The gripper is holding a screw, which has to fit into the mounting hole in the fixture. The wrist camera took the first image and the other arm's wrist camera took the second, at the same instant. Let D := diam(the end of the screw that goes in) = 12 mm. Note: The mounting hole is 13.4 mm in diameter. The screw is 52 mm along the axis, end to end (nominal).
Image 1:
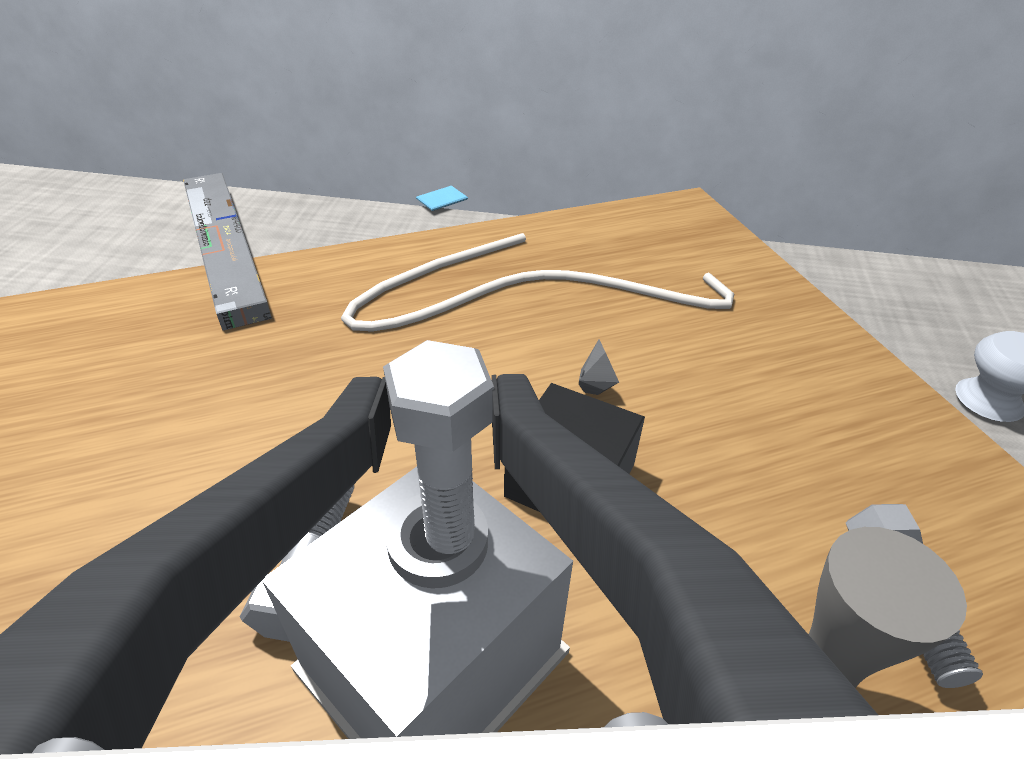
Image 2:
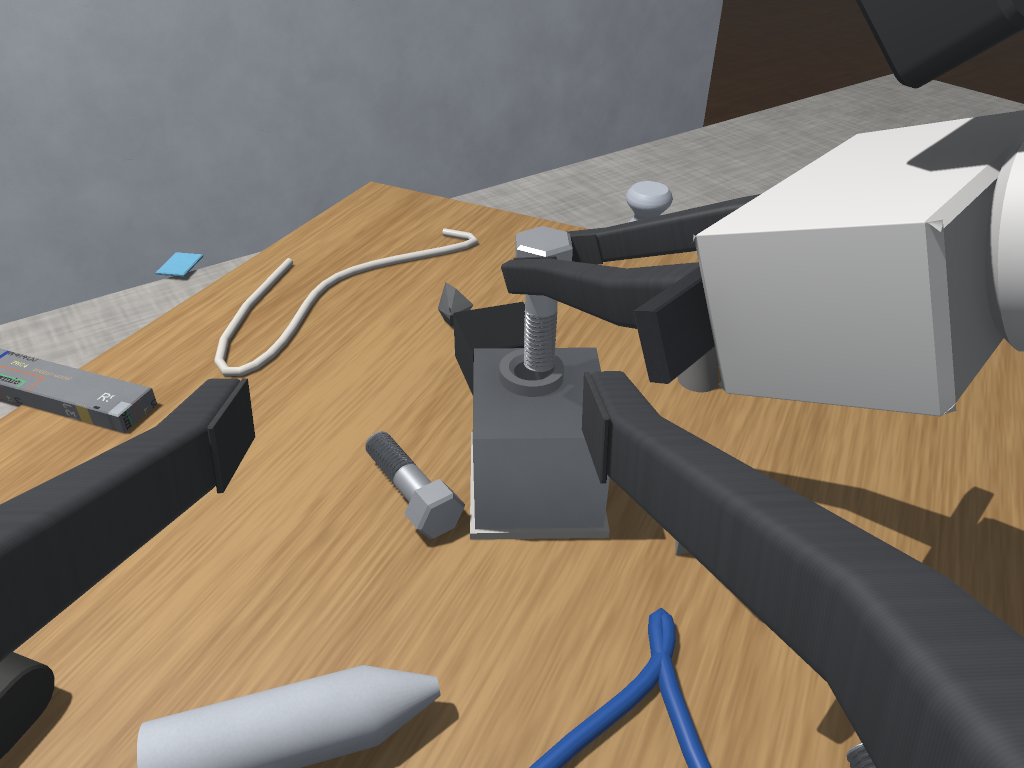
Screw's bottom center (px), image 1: [450, 533]
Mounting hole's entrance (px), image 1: [437, 531]
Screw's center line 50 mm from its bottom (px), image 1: [438, 381]
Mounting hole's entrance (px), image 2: [531, 366]
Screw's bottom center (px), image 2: [539, 363]
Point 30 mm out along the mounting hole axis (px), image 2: [533, 298]
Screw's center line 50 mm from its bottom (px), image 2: [543, 244]
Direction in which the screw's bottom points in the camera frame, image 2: [0.00, 0.79, 0.61]
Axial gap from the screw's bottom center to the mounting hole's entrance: 0.1 mm
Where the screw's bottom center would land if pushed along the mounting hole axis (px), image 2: [539, 364]
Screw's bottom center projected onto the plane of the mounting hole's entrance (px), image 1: [450, 534]

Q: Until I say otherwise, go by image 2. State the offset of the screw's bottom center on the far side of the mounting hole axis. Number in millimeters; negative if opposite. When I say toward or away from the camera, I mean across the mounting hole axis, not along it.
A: 1.9

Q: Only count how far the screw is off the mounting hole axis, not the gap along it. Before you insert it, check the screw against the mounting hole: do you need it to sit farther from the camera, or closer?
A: Closer

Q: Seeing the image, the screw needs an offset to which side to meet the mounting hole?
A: The left

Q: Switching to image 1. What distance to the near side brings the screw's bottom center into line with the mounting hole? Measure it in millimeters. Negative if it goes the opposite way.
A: -1.2

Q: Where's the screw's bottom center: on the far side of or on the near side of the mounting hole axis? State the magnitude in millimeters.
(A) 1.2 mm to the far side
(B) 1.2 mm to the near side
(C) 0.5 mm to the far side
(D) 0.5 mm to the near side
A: B
